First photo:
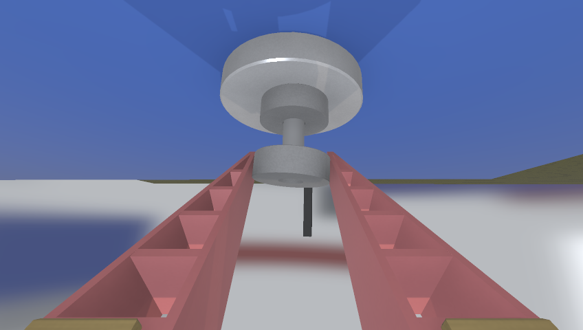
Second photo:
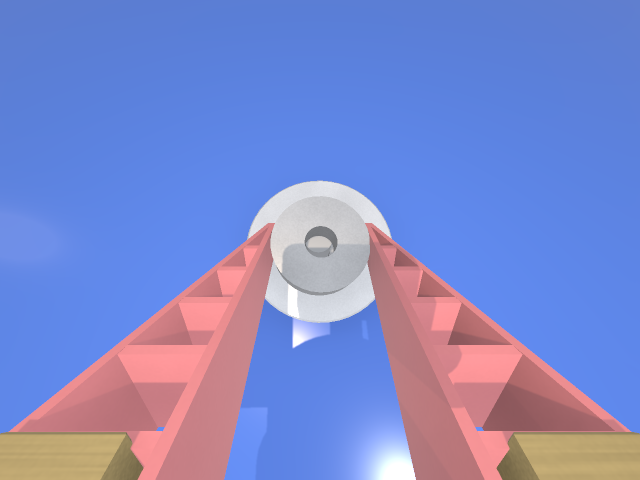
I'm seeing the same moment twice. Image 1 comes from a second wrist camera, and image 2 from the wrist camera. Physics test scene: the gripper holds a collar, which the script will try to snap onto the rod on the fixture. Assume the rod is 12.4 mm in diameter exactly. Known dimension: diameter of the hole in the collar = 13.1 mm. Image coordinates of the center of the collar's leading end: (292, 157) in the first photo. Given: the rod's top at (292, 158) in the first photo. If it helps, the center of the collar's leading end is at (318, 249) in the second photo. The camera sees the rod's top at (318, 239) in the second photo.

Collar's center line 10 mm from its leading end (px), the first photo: (290, 175)
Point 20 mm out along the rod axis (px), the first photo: (291, 194)
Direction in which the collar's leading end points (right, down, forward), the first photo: [0.07, -0.96, 0.26]
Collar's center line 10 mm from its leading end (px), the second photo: (320, 243)
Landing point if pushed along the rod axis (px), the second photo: (318, 250)
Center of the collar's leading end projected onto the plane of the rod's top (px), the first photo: (292, 156)

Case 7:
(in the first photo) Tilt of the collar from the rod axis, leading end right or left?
Right

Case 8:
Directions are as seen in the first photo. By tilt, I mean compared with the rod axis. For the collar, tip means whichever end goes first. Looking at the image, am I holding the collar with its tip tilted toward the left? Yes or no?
No

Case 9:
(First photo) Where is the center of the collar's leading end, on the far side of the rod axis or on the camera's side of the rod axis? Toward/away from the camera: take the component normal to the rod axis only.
Camera's side

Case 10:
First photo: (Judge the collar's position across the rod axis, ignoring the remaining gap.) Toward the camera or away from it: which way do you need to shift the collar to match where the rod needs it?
Away

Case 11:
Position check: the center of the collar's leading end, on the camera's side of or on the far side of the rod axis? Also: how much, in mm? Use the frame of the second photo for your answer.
5 mm to the camera's side

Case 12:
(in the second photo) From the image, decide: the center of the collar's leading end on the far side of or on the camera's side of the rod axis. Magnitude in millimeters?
5 mm to the camera's side
